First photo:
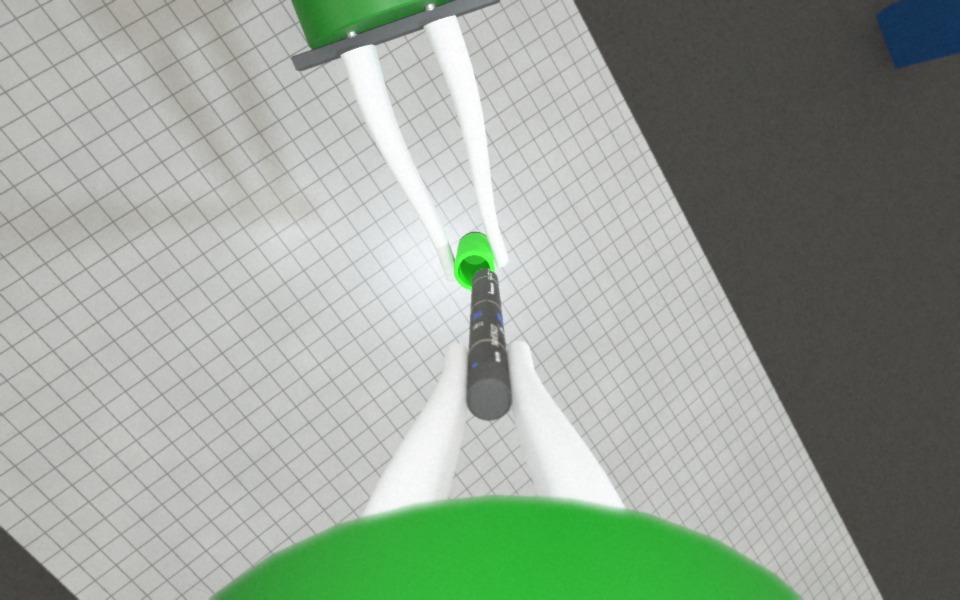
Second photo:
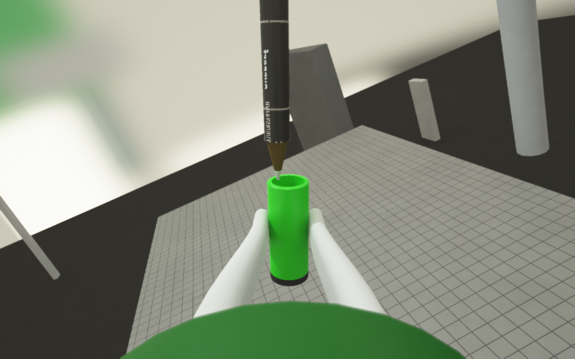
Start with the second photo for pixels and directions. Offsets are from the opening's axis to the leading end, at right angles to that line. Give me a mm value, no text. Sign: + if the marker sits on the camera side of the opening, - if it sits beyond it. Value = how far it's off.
-1.5

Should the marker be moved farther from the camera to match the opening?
No

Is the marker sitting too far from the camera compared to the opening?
Yes

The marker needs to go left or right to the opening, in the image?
Right

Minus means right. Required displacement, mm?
-4.5 mm
